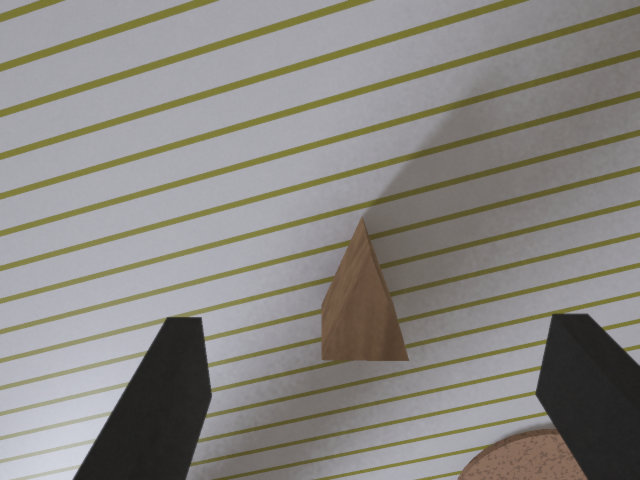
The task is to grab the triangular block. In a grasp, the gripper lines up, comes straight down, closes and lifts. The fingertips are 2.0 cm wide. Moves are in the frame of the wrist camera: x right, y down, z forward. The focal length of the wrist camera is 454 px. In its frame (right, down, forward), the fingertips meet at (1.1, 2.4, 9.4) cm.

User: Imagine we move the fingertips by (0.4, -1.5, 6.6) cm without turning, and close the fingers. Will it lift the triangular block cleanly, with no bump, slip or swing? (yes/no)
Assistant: no

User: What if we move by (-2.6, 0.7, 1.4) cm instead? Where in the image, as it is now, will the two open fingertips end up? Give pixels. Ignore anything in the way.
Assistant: (114, 371) and (403, 369)

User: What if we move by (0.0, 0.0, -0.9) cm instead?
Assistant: (198, 368) and (566, 365)

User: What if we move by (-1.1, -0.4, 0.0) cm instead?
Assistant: (153, 335) and (487, 333)

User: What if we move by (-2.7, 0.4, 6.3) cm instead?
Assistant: (174, 322) and (374, 320)

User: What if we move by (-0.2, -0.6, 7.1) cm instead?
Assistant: (250, 290) and (441, 289)

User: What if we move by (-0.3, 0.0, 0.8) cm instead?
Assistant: (201, 347) and (510, 345)

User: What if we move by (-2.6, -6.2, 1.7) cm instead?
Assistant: (118, 87) and (401, 83)
